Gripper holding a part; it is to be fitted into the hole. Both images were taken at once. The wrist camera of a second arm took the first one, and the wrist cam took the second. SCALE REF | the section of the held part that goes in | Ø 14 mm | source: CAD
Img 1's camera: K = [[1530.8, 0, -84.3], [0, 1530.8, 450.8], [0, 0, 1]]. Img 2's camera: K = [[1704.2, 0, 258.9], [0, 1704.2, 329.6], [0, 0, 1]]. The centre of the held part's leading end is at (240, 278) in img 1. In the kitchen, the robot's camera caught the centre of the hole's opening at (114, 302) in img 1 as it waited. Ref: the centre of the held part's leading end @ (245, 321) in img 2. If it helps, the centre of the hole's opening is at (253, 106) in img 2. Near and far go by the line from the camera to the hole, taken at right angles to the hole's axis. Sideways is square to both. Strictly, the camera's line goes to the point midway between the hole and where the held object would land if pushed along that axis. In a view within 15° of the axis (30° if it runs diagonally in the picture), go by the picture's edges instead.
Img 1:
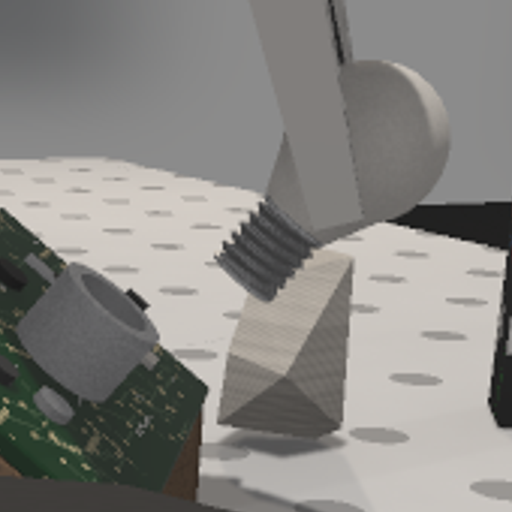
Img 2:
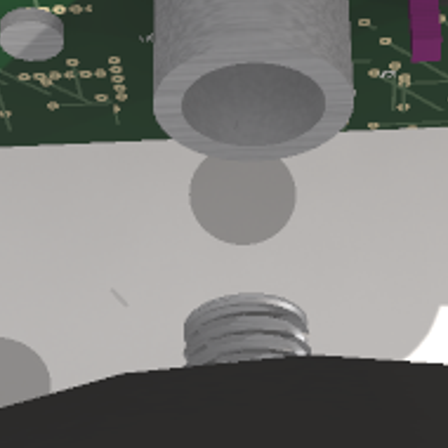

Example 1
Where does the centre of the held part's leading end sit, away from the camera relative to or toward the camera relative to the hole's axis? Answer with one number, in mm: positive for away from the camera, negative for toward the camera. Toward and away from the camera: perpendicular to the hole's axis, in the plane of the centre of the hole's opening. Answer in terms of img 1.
-1.7
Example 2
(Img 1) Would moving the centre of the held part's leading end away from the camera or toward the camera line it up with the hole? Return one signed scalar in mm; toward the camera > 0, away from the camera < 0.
-1.7
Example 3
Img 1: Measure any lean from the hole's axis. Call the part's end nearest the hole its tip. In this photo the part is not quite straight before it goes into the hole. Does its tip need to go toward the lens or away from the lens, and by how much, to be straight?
Away from the lens, 2°
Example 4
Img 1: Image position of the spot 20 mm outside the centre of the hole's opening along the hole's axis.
(187, 218)
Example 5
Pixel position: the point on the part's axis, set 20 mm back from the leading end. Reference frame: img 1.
(321, 190)
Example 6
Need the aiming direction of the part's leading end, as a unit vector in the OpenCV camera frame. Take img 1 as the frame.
[-0.61, 0.71, 0.36]
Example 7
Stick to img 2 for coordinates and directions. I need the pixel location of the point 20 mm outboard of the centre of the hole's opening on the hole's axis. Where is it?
(257, 269)
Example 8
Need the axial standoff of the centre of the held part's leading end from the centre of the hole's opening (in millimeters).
18.5
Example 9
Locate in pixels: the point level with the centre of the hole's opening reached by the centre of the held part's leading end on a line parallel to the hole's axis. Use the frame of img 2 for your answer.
(242, 177)
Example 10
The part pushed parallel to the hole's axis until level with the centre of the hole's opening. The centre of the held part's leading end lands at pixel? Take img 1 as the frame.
(170, 355)
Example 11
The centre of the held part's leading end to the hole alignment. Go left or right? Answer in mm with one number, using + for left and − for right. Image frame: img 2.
-1.4
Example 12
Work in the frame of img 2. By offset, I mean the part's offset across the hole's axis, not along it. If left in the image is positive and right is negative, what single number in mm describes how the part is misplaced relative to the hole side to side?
+1.4 mm
